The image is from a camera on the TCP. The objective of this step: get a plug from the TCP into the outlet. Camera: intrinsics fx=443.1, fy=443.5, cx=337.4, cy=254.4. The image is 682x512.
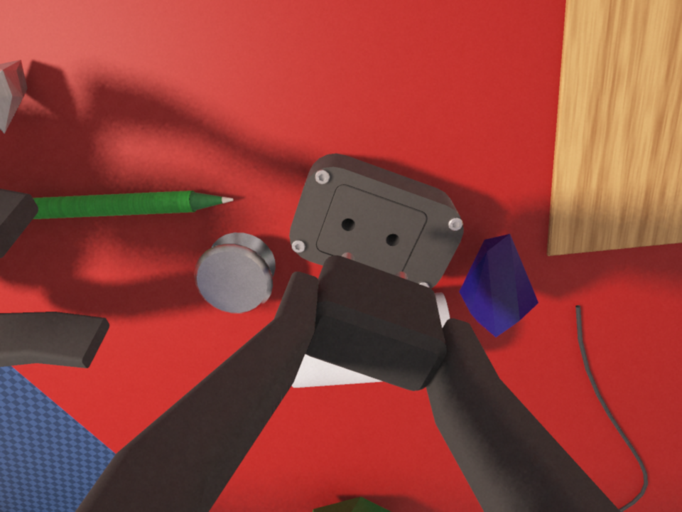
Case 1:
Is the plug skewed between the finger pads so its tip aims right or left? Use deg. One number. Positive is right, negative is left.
5
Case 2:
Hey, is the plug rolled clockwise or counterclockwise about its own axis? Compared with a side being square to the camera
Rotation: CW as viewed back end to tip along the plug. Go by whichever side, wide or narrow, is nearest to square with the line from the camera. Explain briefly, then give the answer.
Across its tip, its midline runs from (341, 255) to (406, 278)
Square to the camera, that would run from (339, 266) to (409, 268)
So it's rolled about 20° clockwise
Answer: clockwise
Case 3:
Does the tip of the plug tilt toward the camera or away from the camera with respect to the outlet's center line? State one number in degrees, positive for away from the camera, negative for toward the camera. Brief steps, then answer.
Tip at (374, 267)
30 mm back along its center line: (372, 317)
If it were straight, that would be at (377, 318)
The difference has a component of 1.6 px toward the camera
At about 3.05 px/mm, that's 1.6 / 3.05 = 0.5 mm
Its back end leans asin(0.5 / 30) = 1° that way, so its tip points away from the camera
Answer: 1
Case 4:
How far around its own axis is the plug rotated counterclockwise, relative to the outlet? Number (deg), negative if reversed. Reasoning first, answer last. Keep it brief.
Across its tip, its midline runs from (341, 255) to (406, 278)
Matched to the outlet, that would run from (341, 255) to (406, 278)
So it's rolled about 0°
Answer: 0
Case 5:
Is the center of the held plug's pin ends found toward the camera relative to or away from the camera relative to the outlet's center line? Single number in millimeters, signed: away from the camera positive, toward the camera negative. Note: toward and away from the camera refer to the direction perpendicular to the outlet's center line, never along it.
-1.2
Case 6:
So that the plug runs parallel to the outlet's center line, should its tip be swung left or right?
left
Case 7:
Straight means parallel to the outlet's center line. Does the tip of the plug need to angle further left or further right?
Further left
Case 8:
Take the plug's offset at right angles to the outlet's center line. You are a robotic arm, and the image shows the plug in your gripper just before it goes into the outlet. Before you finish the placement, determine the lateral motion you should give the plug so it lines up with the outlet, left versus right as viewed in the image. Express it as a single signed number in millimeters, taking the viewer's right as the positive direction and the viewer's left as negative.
-0.6 mm
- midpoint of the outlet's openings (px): (370, 232)
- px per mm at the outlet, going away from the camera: 2.3
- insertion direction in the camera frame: [0.04, -0.44, 0.89]
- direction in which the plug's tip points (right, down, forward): [0.09, -0.43, 0.90]
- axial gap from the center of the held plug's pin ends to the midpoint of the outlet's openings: 31.9 mm
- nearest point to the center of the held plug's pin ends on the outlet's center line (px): (372, 270)
